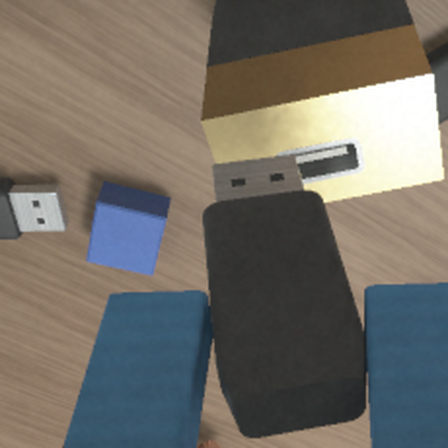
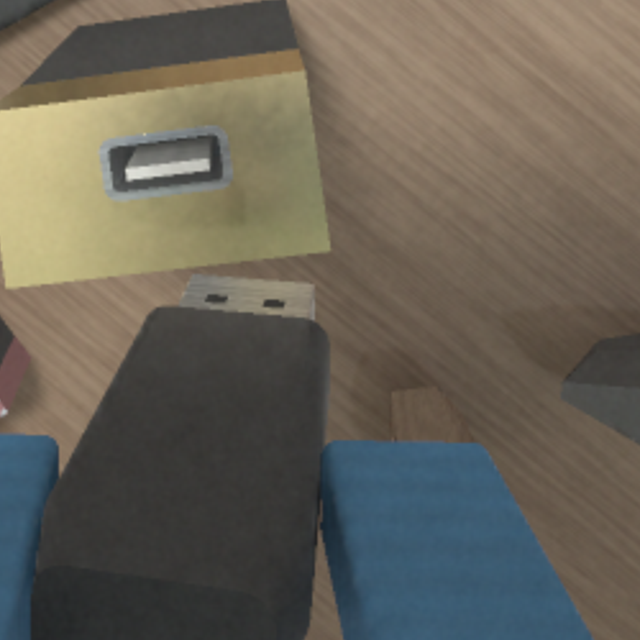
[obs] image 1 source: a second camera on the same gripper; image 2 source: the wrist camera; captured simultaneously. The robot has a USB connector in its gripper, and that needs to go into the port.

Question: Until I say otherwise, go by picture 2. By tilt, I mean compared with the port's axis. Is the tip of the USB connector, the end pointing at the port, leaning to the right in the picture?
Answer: Yes
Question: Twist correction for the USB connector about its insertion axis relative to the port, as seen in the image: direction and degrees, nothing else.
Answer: counterclockwise 8.8°
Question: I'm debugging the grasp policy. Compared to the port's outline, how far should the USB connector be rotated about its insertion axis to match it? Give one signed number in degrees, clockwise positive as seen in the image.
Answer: -8.8°
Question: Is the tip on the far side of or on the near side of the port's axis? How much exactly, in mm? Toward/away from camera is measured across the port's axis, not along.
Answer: far side, 8 mm
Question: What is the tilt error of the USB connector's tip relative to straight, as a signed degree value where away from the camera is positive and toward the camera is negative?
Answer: -2.2°
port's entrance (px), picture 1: [320, 162]
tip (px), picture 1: [255, 171]
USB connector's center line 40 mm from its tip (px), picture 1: [296, 376]
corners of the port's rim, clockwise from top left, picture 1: [280, 157], [354, 142], [359, 167], [287, 182]
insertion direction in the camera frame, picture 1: [-0.09, -0.67, 0.74]
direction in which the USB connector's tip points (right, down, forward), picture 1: [-0.20, -0.64, 0.74]
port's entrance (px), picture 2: [165, 163]
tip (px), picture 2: [252, 300]
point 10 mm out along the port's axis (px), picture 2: [156, 187]
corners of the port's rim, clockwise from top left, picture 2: [107, 147], [217, 133], [224, 179], [114, 192]
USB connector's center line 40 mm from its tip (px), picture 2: [167, 586]
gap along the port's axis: 15 mm
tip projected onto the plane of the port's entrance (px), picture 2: [253, 248]
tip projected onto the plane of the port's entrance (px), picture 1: [255, 117]
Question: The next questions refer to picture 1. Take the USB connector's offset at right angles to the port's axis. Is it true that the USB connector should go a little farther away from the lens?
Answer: Yes
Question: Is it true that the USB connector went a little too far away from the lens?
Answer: No
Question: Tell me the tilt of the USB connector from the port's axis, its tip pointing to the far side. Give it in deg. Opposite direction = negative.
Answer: +1.4
